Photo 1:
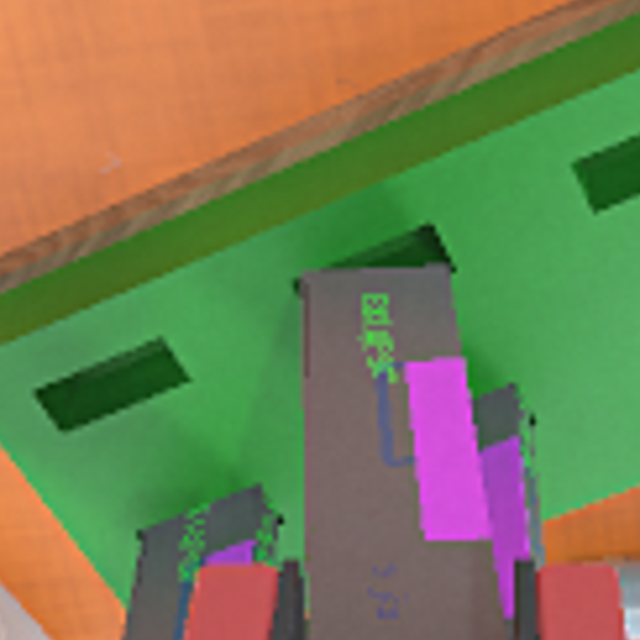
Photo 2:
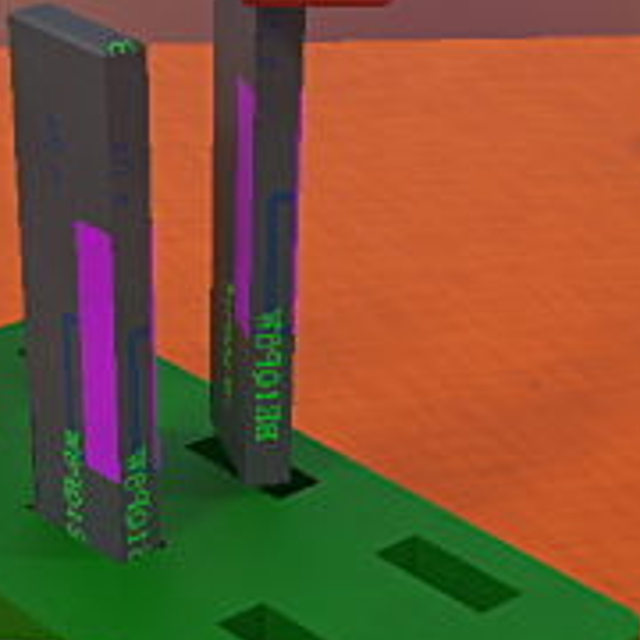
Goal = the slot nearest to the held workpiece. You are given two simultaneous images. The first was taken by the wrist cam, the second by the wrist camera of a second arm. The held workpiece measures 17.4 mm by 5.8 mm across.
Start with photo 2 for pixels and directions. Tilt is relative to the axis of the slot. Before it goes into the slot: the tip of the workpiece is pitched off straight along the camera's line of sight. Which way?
Away from the lens
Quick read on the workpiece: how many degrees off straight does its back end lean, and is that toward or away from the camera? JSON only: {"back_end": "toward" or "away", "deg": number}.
{"back_end": "toward", "deg": 3}
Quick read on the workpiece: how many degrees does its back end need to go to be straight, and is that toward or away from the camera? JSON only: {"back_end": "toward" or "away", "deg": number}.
{"back_end": "away", "deg": 3}
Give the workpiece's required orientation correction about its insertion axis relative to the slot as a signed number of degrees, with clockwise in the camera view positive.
-25°
